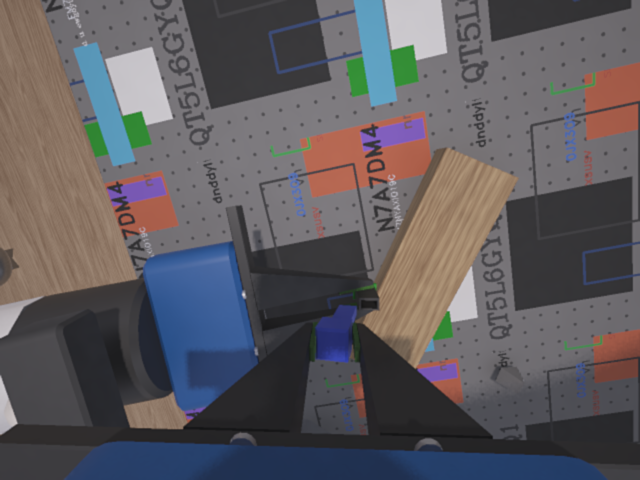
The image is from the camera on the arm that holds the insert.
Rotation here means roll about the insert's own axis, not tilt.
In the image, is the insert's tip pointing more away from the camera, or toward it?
away
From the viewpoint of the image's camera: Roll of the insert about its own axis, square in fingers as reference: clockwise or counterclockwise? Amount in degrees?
0°
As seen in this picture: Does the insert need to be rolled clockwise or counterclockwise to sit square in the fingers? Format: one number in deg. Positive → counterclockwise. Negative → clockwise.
0
